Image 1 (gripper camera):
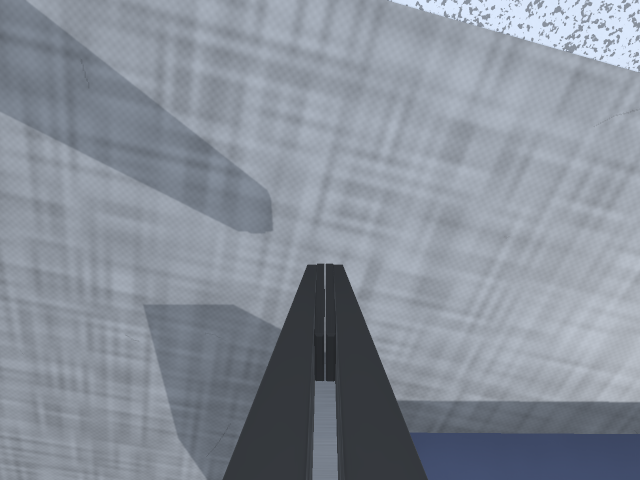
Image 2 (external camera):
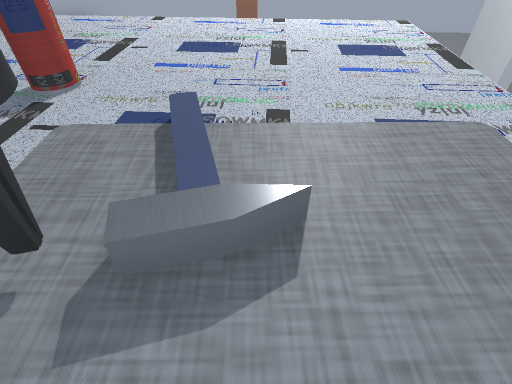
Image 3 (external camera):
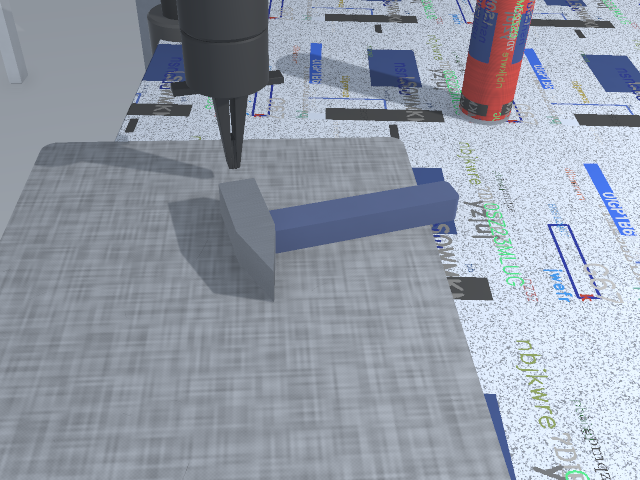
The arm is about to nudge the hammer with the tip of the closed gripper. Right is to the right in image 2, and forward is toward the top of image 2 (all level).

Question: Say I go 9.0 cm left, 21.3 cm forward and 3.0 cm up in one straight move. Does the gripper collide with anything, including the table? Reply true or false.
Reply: true
